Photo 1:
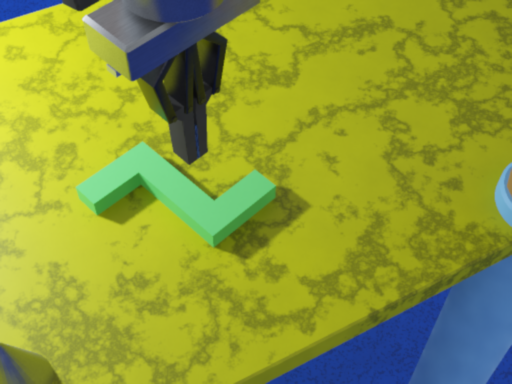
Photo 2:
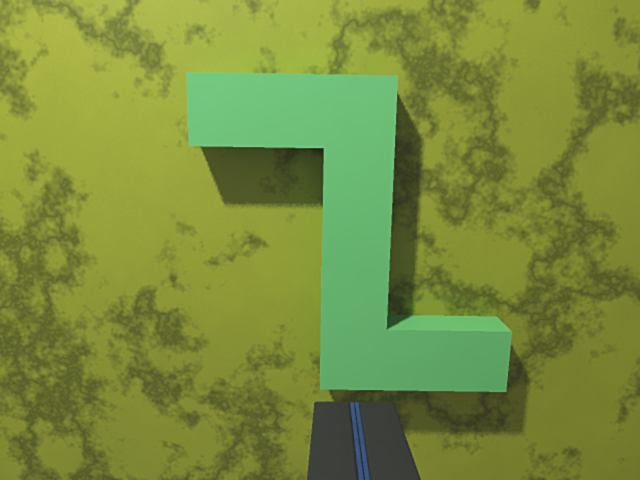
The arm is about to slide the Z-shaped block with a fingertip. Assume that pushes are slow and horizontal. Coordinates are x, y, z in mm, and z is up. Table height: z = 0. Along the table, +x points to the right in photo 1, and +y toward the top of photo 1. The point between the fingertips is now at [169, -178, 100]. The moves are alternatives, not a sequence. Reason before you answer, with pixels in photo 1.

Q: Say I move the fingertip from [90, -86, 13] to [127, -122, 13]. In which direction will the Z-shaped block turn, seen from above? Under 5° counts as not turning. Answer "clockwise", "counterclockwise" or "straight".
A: Center of mass: [176, 192]
Path: [121, 138] to [155, 167]
Looking along the push, its line passes 4 mm left of the center of mass.
That leaves almost no lever to turn it.
Answer: straight

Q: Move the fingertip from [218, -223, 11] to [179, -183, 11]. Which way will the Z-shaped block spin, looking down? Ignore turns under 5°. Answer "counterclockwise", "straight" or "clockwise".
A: Center of mass: [176, 192]
Path: [251, 257] to [207, 220]
Looking along the push, its line passes 2 mm left of the center of mass.
That leaves almost no lever to turn it.
Answer: straight

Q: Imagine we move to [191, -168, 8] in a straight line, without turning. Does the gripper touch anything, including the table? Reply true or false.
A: Path of the gripper's tip: [190, 151] to [221, 208]
Height above the table: 100 mm to 8 mm
After 85 mm, a finger hits the Z-shaped block at [215, 200].
Answer: true

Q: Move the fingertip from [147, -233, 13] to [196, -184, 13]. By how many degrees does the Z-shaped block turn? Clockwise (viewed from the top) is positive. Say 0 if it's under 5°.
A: Center of mass: [176, 192]
Path: [168, 266] to [226, 220]
Looking along the push, its line passes 58 mm right of the center of mass.
Pushing on the right turns it counterclockwise.
Answer: -19
